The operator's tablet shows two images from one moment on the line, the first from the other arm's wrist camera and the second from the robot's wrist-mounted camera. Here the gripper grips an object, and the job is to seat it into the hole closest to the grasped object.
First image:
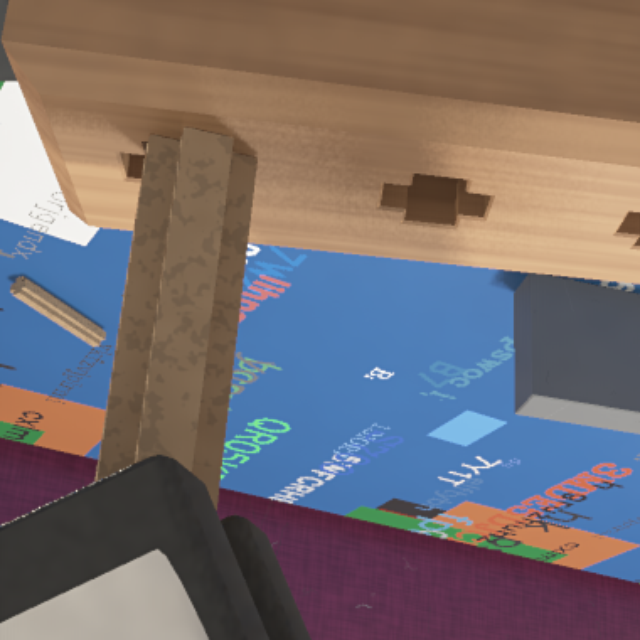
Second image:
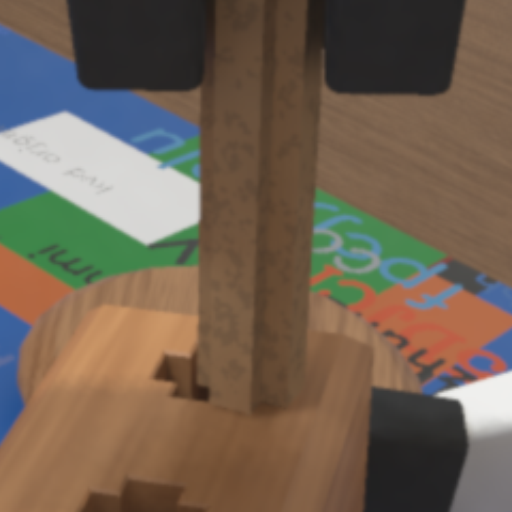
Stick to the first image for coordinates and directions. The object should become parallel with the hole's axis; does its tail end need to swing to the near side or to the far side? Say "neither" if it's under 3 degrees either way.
neither
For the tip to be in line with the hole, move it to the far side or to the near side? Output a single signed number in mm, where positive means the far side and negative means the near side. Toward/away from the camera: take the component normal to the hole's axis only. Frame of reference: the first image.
3.9
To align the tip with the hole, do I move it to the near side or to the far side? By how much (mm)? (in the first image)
far side, 3.9 mm
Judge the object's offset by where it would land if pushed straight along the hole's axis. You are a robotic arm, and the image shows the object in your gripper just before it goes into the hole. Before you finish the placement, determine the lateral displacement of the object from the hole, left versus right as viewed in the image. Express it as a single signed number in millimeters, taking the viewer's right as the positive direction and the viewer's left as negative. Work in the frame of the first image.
+1.3 mm
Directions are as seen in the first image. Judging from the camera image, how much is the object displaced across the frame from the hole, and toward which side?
1.3 mm toward the right
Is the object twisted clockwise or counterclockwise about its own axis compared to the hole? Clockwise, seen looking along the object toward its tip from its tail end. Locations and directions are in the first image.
clockwise
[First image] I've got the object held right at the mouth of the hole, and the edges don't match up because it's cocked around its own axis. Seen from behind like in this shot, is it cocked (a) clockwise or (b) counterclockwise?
a
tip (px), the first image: [201, 155]
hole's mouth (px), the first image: [180, 173]
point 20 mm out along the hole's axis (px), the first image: [144, 430]
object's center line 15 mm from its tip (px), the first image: [175, 349]
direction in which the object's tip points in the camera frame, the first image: [0.03, -0.94, 0.33]
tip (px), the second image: [250, 387]
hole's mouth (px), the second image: [209, 371]
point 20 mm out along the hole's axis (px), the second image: [208, 131]
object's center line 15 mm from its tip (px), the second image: [256, 209]
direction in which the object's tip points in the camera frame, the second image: [-0.03, 0.83, 0.55]
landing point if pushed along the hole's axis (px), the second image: [250, 389]
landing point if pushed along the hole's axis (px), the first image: [201, 152]
